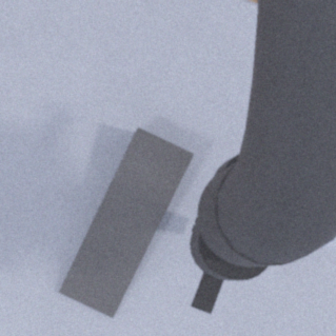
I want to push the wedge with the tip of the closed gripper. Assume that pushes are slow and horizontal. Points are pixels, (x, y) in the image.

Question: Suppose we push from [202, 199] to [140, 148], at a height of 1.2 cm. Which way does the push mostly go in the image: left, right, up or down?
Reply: left

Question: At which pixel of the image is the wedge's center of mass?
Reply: [134, 203]

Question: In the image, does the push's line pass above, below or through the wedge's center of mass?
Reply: Above it

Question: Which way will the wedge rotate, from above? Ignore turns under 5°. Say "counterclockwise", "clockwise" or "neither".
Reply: counterclockwise
